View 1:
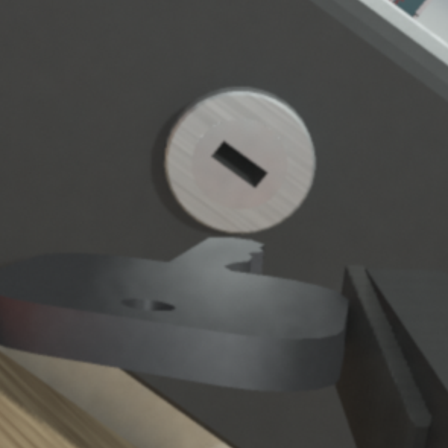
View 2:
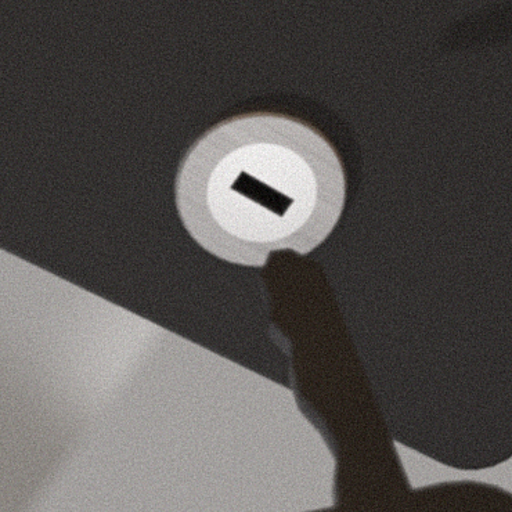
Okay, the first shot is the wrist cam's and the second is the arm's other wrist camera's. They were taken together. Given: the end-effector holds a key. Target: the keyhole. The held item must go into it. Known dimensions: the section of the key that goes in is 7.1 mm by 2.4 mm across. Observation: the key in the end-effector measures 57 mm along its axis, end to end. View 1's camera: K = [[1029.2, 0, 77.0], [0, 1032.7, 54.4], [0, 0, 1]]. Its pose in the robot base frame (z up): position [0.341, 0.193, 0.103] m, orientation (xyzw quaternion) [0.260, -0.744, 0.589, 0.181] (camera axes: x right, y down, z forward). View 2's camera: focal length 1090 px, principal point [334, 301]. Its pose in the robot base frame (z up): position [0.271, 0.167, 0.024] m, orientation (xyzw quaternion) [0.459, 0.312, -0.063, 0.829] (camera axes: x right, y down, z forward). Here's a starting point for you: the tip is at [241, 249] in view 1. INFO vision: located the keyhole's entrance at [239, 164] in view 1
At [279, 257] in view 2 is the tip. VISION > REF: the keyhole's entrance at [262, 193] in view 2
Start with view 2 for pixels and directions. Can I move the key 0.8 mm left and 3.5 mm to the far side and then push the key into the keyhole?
No. Swing the key's rear end 9° left and 17° to the near side, pivoting on its tip. Turn it 33° clockwise, as seen from its rear end. Then make that move, and push it straight in.
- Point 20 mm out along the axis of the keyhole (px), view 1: [246, 218]
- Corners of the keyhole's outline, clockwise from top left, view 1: [223, 140], [268, 172], [255, 188], [210, 156]
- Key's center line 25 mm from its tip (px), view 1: [207, 277]
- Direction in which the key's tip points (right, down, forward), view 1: [0.29, 0.07, 0.96]
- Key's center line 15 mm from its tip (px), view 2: [321, 370]
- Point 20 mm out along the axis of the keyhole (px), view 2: [274, 281]
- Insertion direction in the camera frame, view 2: [-0.12, -0.54, 0.83]
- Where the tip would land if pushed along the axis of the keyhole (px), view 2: [265, 167]
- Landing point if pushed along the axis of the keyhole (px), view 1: [235, 188]

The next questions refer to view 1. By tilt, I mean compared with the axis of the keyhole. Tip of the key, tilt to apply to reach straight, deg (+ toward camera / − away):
18°

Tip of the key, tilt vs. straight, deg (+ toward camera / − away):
-18°
